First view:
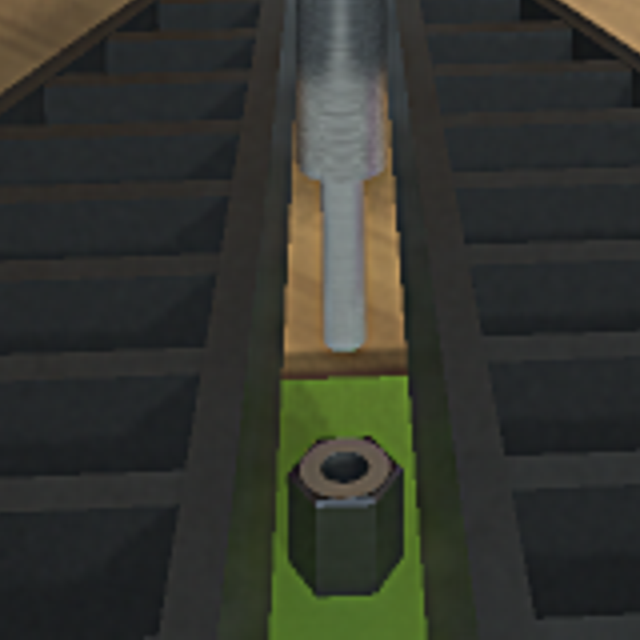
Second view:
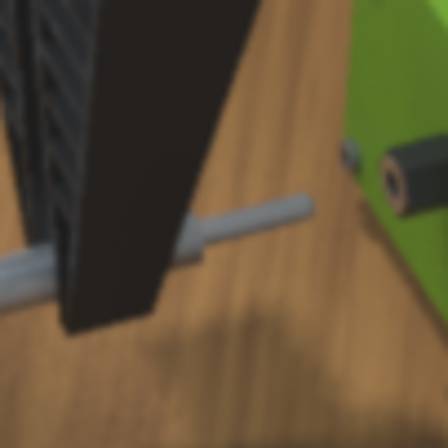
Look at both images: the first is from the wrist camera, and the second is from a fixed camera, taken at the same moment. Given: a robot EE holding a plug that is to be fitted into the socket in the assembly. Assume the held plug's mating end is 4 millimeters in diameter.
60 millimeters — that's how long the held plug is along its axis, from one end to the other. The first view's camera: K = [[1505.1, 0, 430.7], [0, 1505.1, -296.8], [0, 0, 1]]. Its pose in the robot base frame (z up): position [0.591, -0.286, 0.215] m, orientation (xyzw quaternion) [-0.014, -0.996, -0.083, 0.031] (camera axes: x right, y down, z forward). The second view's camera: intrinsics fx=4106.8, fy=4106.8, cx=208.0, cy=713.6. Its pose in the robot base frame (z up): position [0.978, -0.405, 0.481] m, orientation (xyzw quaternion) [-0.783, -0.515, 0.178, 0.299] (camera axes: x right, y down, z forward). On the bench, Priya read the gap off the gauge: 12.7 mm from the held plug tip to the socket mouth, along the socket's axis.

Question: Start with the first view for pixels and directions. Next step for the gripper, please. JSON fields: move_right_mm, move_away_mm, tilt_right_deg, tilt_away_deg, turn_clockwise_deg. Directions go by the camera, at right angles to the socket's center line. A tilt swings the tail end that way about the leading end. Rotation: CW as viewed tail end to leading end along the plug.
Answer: {"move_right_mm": -0.1, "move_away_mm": 0.1, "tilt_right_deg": 0, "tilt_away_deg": 0, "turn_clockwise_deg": 0}
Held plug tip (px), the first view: [344, 343]
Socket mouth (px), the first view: [344, 467]
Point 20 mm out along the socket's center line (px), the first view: [342, 270]
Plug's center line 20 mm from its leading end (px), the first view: [342, 140]
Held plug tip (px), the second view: [311, 204]
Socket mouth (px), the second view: [392, 184]
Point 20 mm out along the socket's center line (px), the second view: [263, 218]
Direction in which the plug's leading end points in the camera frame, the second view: [0.92, -0.27, 0.27]
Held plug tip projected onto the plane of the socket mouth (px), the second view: [392, 183]
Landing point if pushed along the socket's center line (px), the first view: [346, 467]
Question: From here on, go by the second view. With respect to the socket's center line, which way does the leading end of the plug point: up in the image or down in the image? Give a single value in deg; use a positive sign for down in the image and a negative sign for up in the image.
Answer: 0.1
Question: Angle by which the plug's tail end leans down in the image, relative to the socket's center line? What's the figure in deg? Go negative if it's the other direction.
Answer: -0.1
